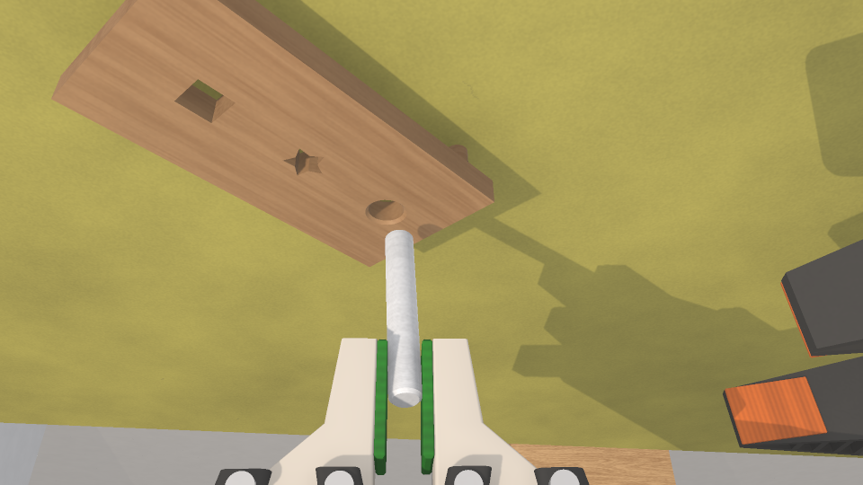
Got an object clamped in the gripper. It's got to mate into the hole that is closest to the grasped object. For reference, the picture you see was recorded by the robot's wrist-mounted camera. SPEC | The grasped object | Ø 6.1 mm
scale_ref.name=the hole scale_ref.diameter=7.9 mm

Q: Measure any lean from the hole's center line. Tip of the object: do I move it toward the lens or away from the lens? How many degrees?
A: Toward the lens, 11°
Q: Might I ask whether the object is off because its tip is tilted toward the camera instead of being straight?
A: No
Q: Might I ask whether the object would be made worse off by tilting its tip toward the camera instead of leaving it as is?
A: No
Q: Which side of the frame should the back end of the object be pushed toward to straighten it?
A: Left
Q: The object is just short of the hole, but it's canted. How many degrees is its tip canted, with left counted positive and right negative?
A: +2°
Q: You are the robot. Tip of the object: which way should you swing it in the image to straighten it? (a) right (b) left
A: a
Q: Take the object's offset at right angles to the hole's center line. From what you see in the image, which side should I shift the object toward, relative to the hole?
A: The left
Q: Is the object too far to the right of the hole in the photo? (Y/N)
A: Y
